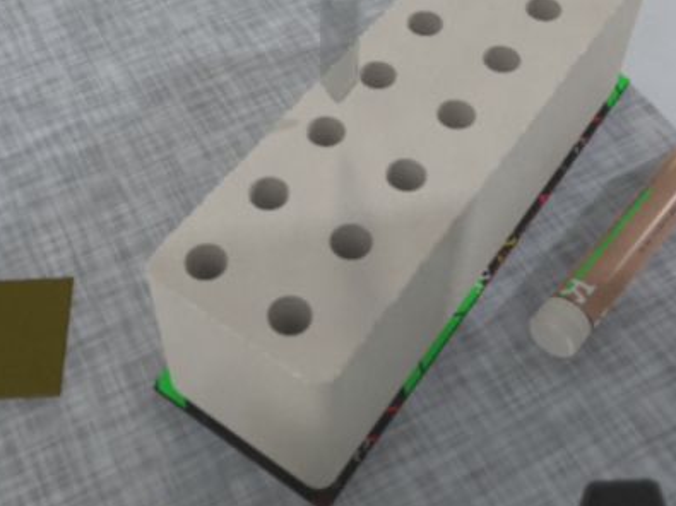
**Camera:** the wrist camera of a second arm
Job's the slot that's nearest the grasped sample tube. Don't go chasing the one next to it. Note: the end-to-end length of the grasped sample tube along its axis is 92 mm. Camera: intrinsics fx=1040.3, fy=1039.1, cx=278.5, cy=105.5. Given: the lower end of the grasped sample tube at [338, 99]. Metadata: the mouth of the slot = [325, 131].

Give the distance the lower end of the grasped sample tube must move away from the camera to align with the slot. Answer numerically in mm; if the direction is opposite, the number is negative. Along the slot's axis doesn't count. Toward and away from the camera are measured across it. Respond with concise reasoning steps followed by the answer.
Tip at [338, 99], slot at [325, 131]
Gap along the axis ≈ 7.5 mm
Pushed straight in, it lands at [337, 116]
Its miss has a component of 15.2 px away from the camera
Scale that way ≈ 2.53 px/mm
Offset = 15.2 / 2.53 = 6.0 mm
So: -6.0

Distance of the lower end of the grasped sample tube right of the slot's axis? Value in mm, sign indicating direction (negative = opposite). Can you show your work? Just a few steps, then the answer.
Tip at [338, 99], slot at [325, 131]
Gap along the axis ≈ 7.5 mm
Pushed straight in, it lands at [337, 116]
Its miss has a component of 11.9 px right
Scale that way ≈ 3.32 px/mm
Offset = 11.9 / 3.32 = 3.6 mm
So: 3.6
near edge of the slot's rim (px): [325, 146]
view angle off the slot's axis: 40°
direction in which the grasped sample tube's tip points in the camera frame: [0.03, 0.66, 0.75]
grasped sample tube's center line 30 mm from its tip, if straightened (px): [339, 28]
